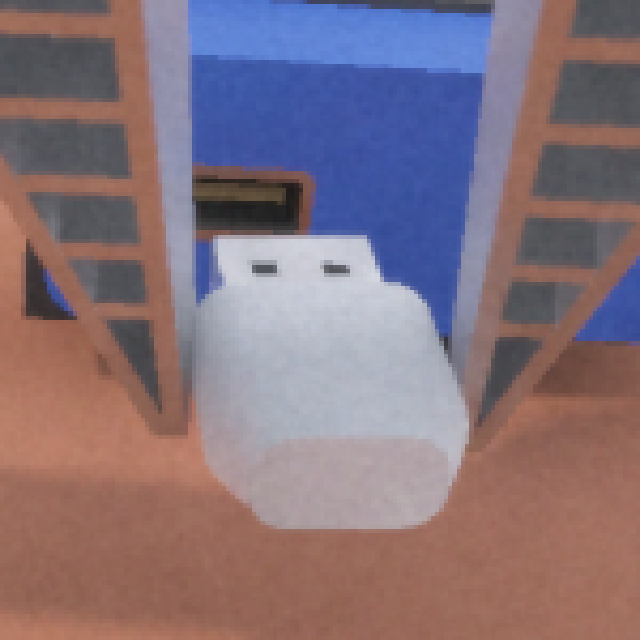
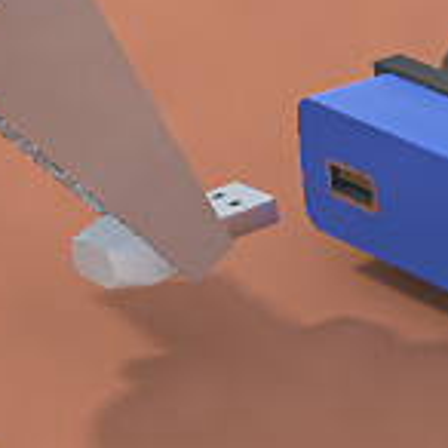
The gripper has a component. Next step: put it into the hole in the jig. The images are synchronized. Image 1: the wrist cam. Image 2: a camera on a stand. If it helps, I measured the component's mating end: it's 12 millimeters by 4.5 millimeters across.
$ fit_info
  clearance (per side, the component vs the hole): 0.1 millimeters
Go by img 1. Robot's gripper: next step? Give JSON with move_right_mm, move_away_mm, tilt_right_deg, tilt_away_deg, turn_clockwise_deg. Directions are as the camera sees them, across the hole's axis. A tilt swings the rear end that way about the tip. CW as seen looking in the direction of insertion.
{"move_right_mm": -3.3, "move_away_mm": 2.4, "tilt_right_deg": 1, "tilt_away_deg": -3, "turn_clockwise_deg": 3}
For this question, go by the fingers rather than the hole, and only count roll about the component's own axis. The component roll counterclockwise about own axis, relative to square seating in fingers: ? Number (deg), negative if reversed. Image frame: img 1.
-2
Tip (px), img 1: [288, 262]
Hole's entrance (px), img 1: [229, 205]
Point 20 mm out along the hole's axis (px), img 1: [255, 302]
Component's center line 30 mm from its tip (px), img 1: [345, 467]
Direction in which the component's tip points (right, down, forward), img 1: [-0.12, -0.58, 0.81]
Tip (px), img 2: [258, 201]
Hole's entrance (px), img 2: [351, 186]
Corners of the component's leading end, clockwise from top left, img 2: [236, 181], [276, 197], [280, 222], [240, 206]
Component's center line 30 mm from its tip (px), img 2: [103, 259]
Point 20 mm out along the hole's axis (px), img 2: [252, 217]
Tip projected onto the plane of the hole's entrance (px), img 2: [358, 170]
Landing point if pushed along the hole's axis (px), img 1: [259, 168]
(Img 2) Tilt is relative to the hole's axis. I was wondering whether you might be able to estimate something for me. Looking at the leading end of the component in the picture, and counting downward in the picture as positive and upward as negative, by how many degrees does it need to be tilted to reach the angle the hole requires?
+3°
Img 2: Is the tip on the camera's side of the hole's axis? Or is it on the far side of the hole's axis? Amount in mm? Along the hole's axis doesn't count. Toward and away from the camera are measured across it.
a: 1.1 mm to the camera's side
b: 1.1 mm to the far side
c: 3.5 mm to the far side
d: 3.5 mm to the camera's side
d
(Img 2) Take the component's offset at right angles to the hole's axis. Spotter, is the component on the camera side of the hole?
Yes
